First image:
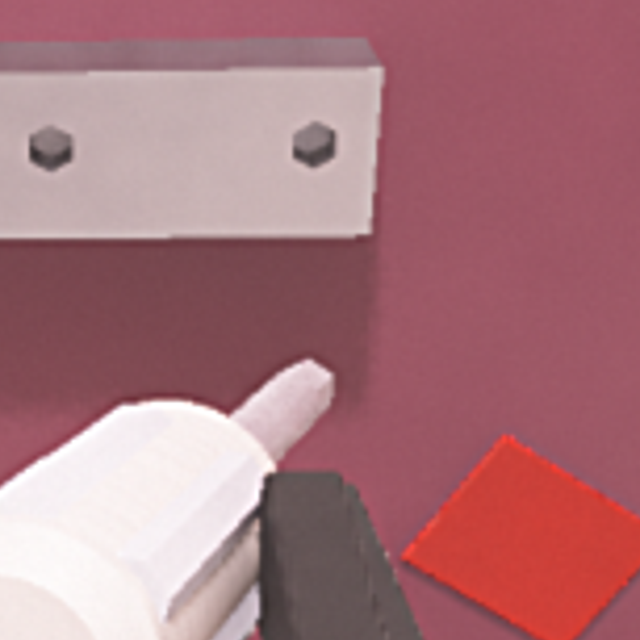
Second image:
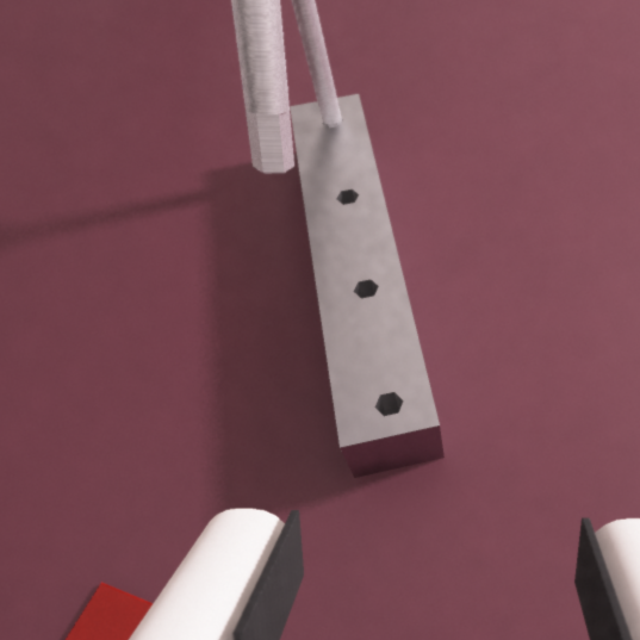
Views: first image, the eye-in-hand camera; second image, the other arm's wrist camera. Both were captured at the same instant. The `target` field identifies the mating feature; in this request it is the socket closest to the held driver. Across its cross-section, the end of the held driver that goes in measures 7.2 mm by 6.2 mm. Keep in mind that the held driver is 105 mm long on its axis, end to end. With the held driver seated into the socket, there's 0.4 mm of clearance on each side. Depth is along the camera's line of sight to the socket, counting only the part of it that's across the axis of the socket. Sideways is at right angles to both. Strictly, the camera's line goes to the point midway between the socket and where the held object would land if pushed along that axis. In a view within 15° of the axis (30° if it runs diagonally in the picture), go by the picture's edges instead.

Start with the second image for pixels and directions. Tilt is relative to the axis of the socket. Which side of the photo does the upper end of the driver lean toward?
The right.
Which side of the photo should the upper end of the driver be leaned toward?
The left.
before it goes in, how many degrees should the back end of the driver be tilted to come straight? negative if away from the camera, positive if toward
+18°
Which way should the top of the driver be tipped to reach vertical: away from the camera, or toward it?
toward
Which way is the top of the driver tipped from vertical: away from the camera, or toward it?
away
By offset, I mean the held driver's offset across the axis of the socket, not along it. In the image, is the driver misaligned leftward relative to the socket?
Yes
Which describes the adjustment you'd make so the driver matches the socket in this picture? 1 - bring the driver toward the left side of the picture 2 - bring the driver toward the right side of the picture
2
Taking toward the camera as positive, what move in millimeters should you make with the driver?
10 mm
